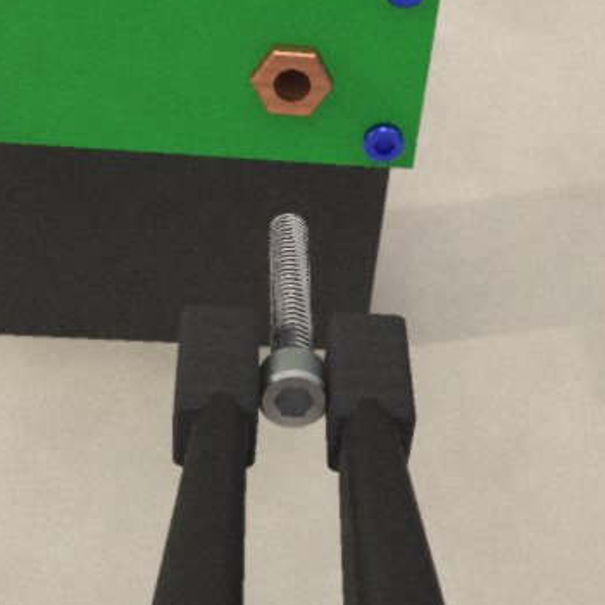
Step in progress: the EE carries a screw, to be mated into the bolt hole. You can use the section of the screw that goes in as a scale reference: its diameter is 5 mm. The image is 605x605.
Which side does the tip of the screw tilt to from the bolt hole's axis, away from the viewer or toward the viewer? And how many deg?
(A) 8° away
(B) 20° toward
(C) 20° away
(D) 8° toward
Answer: A
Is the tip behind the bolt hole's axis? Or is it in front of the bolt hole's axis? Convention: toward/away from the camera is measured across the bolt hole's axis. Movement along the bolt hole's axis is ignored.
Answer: behind
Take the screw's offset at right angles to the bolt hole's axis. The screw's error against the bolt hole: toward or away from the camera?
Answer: Away
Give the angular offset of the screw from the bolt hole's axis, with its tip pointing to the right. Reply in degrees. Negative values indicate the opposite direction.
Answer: -1
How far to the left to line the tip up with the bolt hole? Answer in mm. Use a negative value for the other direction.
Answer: -1
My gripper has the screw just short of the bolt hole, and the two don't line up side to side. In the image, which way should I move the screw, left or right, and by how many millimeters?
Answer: Right, 1 mm
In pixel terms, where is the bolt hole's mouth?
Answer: (292, 85)
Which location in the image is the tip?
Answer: (288, 228)
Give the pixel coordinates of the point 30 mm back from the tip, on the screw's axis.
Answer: (292, 358)
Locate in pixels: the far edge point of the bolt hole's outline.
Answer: (292, 102)
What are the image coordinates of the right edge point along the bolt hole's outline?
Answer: (311, 85)
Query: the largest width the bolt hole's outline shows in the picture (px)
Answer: 38 px
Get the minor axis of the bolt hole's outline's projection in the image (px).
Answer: 33 px
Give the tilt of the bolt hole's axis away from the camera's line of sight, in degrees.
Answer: 31°
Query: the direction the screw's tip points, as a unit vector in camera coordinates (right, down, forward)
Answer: [-0.08, -0.56, 0.83]
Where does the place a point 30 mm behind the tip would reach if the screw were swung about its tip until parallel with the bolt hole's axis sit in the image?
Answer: (290, 388)
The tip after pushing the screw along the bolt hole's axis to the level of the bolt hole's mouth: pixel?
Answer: (287, 90)
